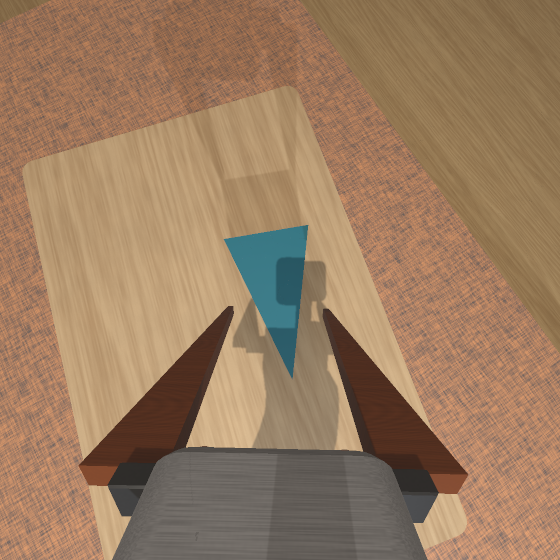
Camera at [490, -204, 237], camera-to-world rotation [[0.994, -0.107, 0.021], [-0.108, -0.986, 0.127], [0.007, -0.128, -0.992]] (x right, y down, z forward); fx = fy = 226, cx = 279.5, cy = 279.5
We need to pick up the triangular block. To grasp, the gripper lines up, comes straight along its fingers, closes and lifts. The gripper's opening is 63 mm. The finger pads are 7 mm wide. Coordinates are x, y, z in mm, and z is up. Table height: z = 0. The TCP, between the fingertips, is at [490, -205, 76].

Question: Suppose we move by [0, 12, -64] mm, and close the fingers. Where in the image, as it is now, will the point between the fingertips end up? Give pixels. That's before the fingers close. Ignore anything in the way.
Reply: [277, 298]

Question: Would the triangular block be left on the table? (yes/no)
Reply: no

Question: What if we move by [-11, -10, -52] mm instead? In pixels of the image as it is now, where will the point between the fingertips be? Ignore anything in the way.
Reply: [267, 322]

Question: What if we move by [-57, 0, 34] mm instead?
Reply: [175, 323]
